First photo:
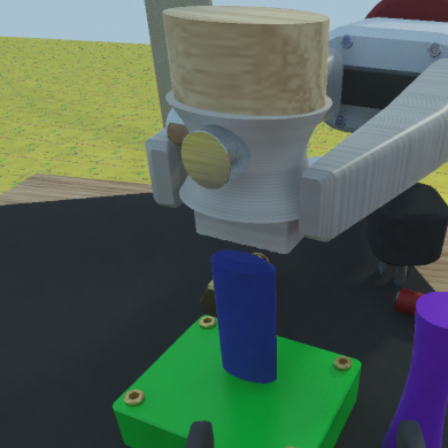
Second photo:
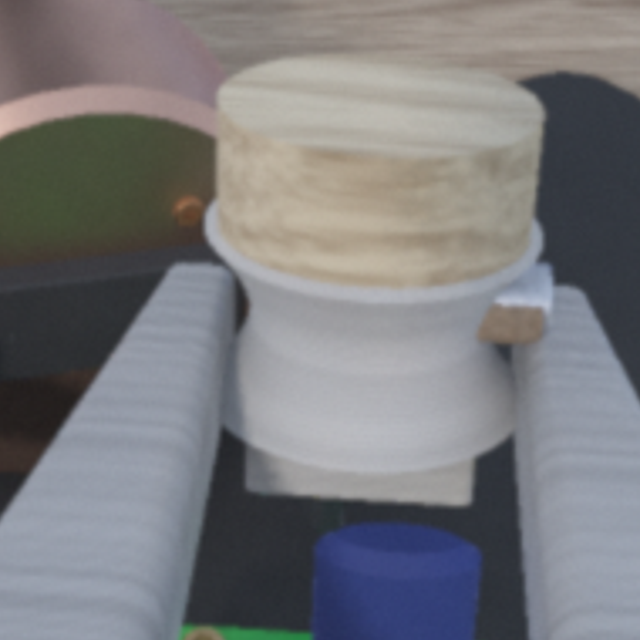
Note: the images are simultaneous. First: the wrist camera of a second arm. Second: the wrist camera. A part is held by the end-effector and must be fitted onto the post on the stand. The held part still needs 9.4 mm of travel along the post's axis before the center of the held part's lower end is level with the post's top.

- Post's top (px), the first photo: (242, 256)
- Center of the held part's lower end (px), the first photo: (254, 231)
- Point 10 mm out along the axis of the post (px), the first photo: (240, 221)
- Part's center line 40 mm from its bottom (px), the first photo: (246, 42)
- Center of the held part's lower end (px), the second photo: (360, 458)
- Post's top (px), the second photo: (399, 538)
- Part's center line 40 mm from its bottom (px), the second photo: (378, 142)
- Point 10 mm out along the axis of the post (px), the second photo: (404, 467)
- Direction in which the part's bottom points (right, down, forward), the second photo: [-0.04, 0.90, 0.44]
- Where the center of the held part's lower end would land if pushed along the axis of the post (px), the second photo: (356, 524)
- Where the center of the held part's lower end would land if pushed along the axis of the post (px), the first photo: (255, 264)
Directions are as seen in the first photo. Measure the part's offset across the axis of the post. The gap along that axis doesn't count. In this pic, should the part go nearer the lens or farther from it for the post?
Farther
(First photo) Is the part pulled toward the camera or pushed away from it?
pulled
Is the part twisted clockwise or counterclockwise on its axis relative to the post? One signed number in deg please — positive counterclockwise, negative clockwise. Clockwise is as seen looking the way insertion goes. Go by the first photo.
0
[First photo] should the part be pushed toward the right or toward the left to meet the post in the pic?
toward the left
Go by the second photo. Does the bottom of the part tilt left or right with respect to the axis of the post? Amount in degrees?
0°
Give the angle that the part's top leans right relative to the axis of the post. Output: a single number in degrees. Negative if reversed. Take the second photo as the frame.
0
